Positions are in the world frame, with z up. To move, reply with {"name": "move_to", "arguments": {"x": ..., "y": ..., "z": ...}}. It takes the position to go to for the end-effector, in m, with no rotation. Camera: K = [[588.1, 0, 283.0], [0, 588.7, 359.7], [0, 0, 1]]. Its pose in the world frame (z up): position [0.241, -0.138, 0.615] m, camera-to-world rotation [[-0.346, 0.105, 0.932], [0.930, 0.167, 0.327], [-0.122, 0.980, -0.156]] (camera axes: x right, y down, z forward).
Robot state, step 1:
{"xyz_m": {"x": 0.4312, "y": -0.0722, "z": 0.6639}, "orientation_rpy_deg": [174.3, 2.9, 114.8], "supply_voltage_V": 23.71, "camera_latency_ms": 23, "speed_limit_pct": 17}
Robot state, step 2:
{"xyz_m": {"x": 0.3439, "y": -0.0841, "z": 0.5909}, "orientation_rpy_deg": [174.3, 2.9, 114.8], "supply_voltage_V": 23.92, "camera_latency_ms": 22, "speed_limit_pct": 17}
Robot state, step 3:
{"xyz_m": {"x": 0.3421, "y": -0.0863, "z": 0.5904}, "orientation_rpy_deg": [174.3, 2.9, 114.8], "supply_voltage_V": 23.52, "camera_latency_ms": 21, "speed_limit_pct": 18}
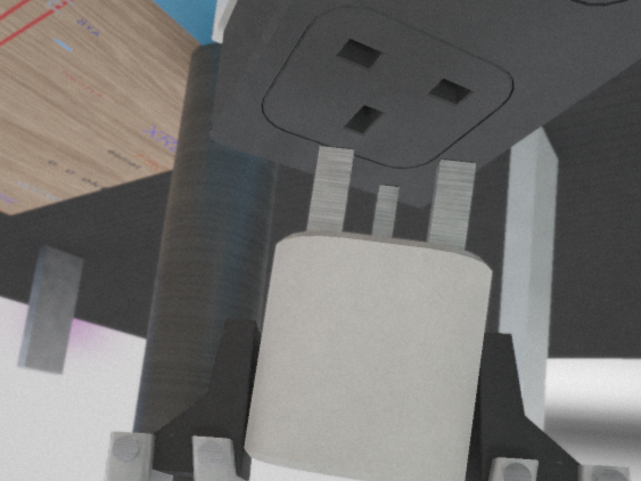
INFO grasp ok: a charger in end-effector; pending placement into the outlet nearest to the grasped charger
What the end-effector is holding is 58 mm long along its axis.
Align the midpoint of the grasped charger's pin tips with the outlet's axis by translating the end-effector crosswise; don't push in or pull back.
{"name": "move_to", "arguments": {"x": 0.3478, "y": -0.0865, "z": 0.5909}}
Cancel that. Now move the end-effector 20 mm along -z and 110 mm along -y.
{"name": "move_to", "arguments": {"x": 0.3421, "y": -0.1963, "z": 0.5704}}
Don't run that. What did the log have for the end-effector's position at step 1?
{"x": 0.4312, "y": -0.0722, "z": 0.6639}
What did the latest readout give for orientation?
[174.3, 2.9, 114.8]
